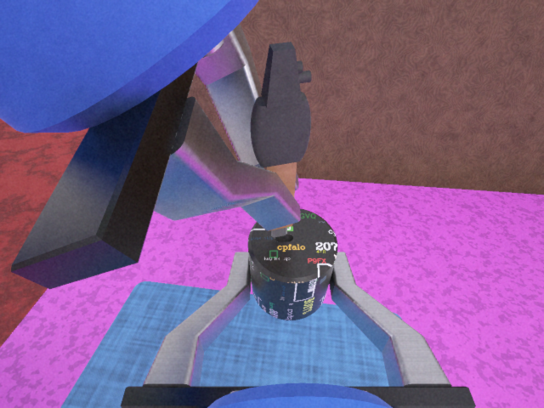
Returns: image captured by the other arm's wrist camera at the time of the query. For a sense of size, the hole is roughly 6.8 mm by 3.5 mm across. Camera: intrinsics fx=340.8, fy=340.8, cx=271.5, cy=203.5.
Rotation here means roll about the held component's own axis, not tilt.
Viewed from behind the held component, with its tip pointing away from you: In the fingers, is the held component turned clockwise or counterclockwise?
counterclockwise
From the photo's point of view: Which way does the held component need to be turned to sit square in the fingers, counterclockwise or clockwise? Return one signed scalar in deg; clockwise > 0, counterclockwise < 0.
14
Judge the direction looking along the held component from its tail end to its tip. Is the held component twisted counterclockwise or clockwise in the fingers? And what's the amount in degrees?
14° counterclockwise
